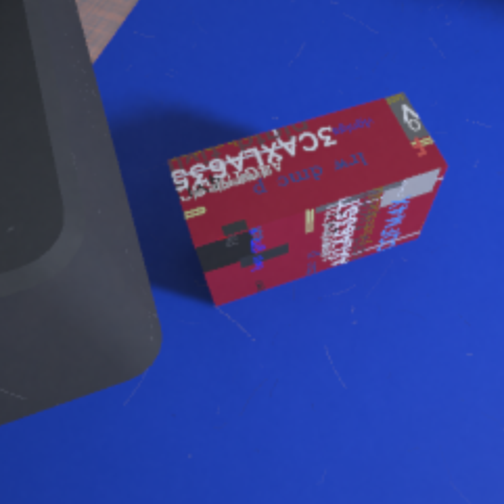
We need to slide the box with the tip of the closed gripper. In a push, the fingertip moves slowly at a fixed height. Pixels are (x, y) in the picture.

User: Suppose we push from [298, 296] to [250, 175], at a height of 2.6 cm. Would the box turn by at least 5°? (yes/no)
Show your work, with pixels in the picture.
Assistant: In the picture, it goes mostly up.
The center of mass is at [306, 203].
The push's line passes left of the center of mass.
Pushing up, left of the center of mass, turns it clockwise.
Answer: yes
